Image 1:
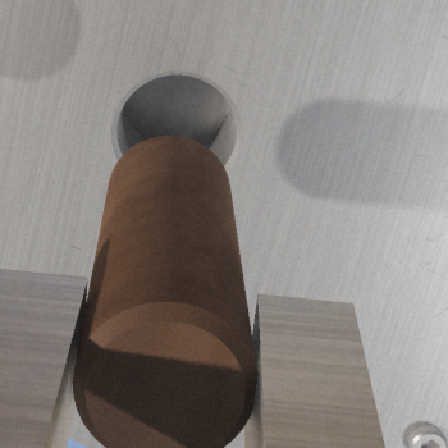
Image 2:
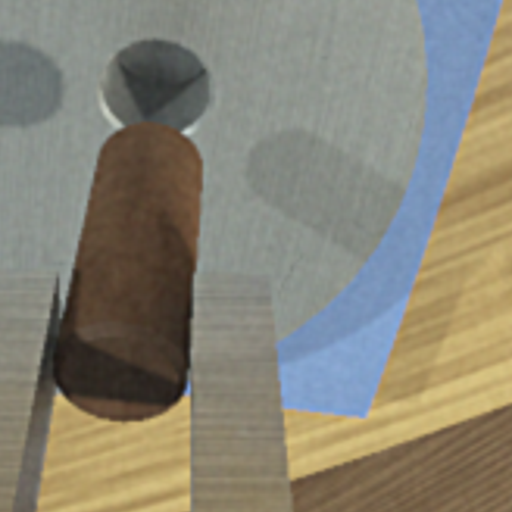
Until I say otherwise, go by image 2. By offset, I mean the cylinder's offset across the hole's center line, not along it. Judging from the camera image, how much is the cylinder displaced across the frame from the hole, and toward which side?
1.0 mm toward the right
